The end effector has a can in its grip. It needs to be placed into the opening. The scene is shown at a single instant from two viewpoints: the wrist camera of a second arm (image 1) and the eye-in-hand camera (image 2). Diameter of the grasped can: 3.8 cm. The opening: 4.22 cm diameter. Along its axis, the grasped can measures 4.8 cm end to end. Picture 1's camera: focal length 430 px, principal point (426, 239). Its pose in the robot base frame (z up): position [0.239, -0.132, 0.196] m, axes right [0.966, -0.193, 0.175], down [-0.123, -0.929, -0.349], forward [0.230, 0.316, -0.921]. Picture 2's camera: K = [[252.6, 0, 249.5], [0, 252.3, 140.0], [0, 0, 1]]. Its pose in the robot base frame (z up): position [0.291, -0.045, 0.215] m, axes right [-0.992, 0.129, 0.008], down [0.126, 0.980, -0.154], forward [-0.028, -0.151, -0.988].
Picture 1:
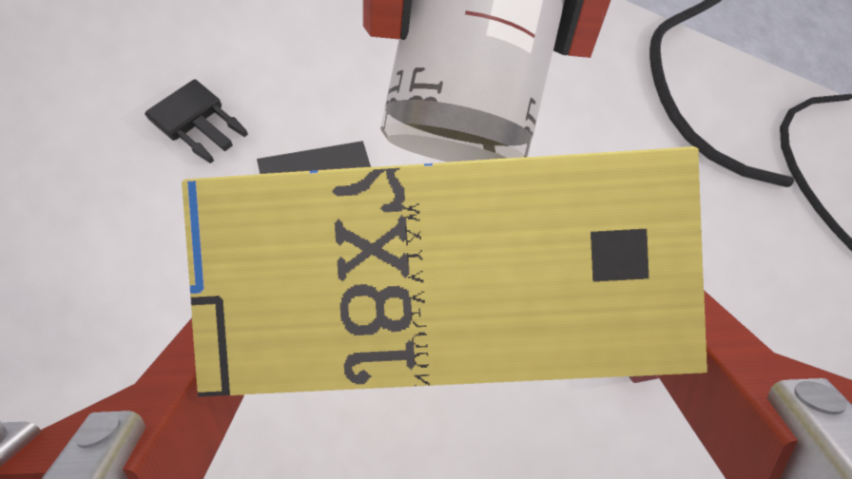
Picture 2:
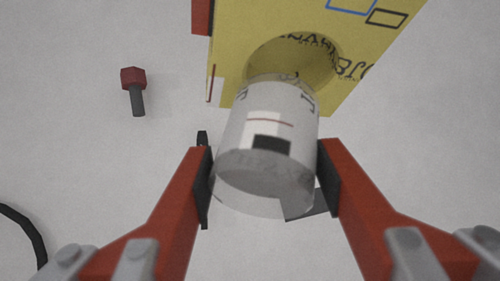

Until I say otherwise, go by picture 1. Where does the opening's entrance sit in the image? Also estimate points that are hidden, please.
(431, 189)
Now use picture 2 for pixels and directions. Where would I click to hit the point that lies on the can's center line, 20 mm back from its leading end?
(270, 137)
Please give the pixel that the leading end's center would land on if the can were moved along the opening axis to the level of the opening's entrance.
(274, 87)
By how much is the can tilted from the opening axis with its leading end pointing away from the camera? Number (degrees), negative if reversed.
8
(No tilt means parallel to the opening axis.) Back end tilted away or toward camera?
toward
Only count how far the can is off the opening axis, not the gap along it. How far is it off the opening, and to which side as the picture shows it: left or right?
8.9 mm to the left
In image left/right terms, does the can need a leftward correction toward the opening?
No
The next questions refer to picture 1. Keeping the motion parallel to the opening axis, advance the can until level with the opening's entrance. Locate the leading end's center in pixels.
(453, 190)
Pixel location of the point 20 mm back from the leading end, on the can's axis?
(468, 76)
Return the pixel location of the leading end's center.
(451, 153)
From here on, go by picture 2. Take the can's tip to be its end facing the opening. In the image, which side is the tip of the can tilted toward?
Right
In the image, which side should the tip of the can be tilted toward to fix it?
Left
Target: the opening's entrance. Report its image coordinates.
(292, 75)
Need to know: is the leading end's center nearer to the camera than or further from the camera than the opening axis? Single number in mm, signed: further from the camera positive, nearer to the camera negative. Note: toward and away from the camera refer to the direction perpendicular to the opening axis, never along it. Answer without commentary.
5.1
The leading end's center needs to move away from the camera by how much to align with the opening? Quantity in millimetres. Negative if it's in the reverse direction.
-5.1
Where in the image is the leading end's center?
(277, 102)
